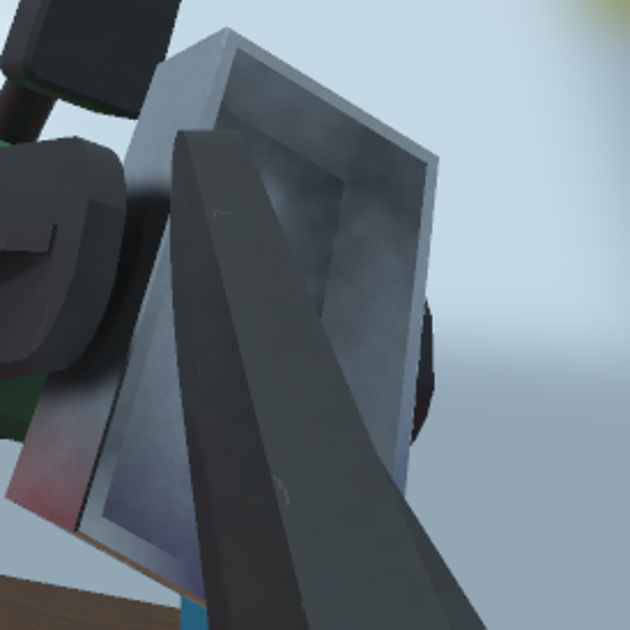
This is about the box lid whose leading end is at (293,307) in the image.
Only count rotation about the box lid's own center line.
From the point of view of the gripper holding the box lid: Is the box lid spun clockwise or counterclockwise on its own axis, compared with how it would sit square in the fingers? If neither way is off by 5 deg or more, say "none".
counterclockwise

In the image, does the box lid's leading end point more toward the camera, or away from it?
toward

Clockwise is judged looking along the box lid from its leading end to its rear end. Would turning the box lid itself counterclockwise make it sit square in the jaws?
yes

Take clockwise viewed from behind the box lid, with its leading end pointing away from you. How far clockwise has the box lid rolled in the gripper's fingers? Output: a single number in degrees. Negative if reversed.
-10.5
